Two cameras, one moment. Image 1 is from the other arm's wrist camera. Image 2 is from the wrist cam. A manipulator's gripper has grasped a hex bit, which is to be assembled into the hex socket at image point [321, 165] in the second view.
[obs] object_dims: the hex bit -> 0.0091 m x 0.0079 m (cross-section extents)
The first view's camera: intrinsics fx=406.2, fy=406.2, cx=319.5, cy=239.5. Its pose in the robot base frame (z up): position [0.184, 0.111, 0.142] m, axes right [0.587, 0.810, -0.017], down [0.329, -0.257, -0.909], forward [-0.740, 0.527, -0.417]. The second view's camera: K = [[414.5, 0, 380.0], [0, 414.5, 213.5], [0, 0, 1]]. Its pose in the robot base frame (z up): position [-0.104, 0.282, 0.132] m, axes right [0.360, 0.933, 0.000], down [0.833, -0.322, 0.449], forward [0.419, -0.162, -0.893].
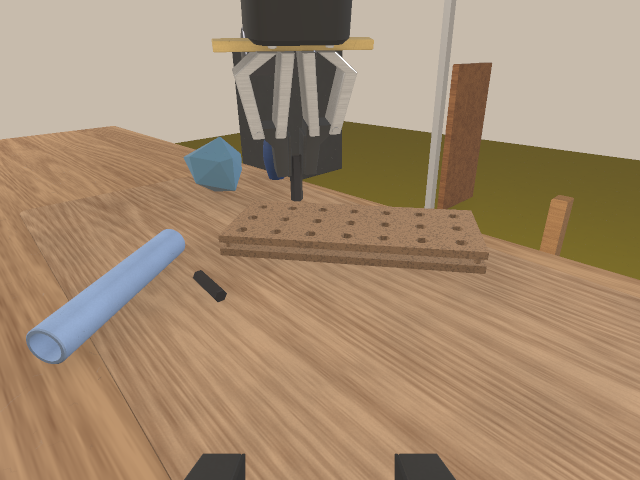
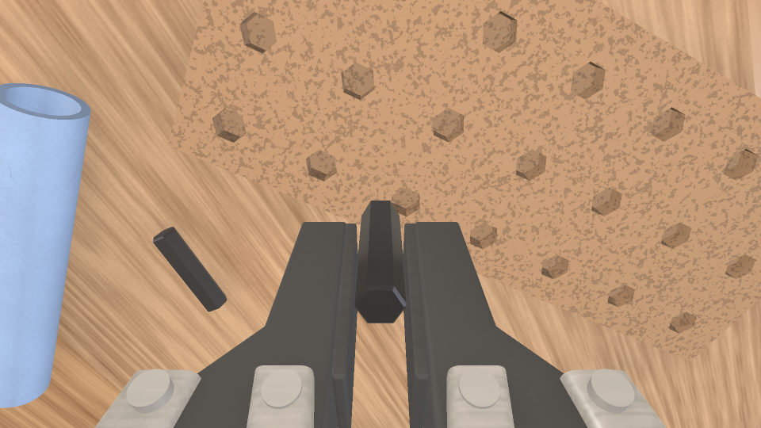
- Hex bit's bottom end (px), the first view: (297, 200)
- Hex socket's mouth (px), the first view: (275, 231)
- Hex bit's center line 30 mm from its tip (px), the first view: (295, 160)
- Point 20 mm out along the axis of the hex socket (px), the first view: (274, 207)
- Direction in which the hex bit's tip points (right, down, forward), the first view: [0.02, 0.91, 0.42]
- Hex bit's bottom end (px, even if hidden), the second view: (380, 214)
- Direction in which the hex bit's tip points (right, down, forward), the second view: [0.00, -0.45, 0.89]
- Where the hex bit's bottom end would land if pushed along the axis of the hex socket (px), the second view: (380, 176)
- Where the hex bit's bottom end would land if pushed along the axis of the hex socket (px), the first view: (298, 230)
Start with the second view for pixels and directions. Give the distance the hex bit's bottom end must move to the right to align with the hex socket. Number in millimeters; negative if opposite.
-17.5
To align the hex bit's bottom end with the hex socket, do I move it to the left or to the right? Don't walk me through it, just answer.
Left
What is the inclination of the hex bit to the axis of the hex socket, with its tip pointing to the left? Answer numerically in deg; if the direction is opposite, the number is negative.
0.0
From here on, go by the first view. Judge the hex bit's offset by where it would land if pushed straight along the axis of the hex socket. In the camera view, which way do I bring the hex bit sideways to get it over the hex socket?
To the left
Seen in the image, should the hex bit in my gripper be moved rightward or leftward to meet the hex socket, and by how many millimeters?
Leftward, 17.5 mm
